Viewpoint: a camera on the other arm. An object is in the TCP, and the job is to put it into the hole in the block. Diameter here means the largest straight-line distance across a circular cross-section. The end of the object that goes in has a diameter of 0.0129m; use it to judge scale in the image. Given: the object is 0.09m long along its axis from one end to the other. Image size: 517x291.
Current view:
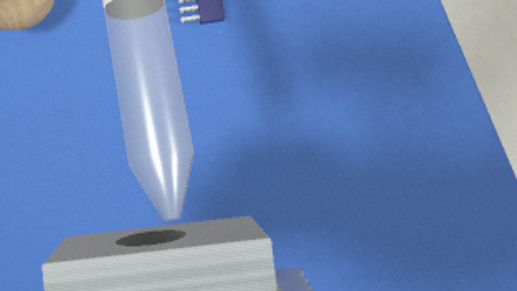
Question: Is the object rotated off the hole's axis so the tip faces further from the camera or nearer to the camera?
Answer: nearer
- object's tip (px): (172, 219)
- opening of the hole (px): (151, 237)
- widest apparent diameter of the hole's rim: 71 px
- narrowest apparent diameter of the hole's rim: 14 px
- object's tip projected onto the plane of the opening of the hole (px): (173, 235)
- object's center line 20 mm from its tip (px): (154, 117)
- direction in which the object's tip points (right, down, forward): [0.18, 0.94, -0.29]
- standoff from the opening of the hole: 3 mm

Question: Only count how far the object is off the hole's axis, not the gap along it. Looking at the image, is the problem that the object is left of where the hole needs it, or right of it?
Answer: It's right of it.

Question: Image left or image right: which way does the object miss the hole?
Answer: Image right
